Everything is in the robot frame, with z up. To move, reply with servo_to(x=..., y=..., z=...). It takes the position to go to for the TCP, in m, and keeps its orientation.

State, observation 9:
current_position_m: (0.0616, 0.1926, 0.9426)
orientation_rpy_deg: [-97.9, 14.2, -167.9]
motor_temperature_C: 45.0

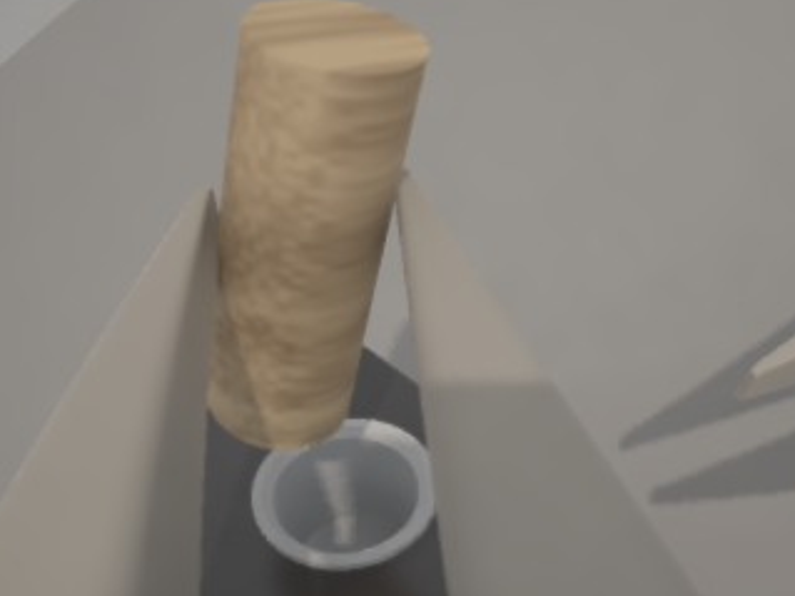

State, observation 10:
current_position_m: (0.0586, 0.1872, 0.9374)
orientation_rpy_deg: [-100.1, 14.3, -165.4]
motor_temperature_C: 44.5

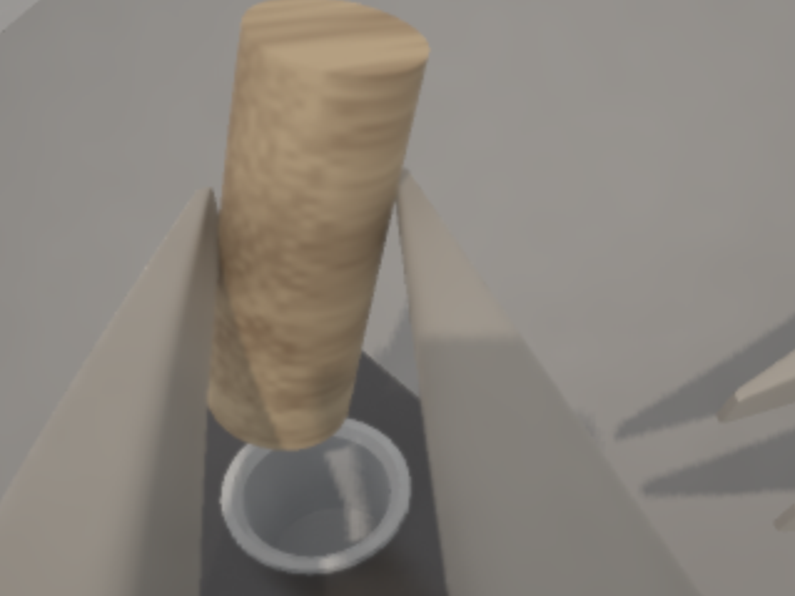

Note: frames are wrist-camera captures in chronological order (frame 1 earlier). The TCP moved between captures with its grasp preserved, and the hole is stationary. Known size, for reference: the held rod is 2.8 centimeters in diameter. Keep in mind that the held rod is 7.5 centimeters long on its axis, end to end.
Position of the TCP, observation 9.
(0.0616, 0.1926, 0.9426)
